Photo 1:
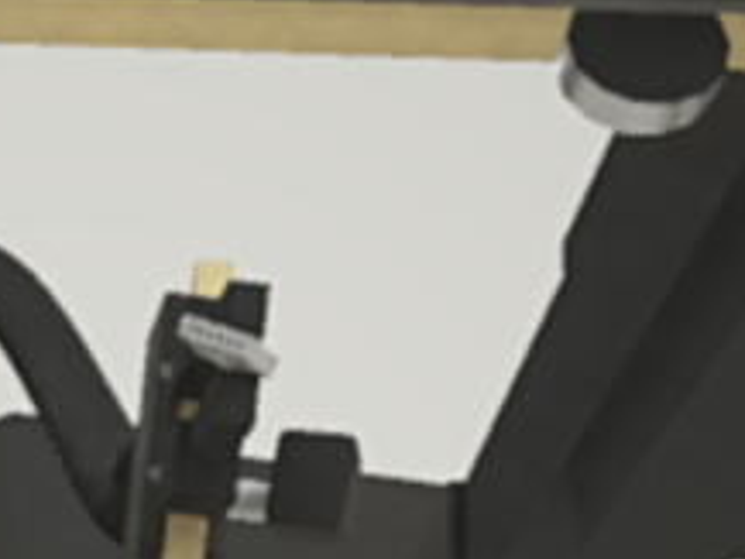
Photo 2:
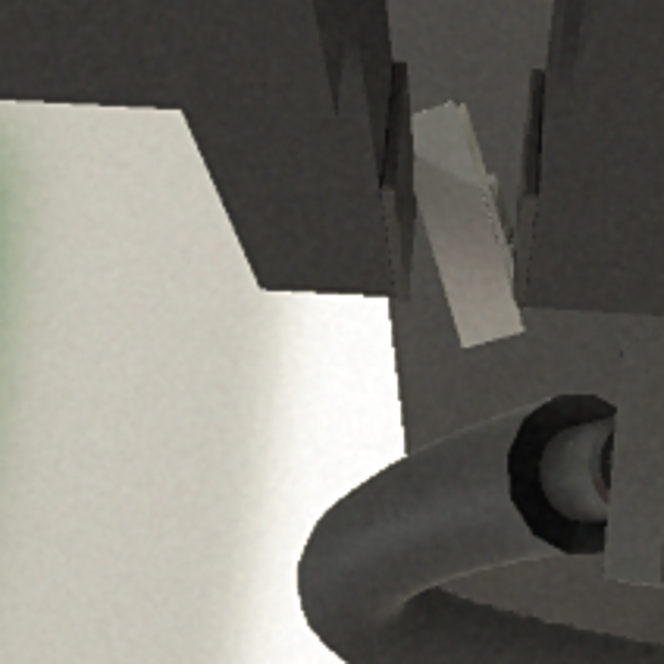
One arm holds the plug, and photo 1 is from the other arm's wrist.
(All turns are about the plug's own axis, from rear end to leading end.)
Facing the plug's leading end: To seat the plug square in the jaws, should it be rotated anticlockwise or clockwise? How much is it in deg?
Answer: anticlockwise, 20 degrees

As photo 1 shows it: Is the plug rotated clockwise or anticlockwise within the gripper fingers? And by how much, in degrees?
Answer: clockwise, 20 degrees

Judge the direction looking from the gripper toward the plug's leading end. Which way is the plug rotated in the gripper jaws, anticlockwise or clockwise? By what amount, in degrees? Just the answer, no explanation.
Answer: anticlockwise, 20 degrees
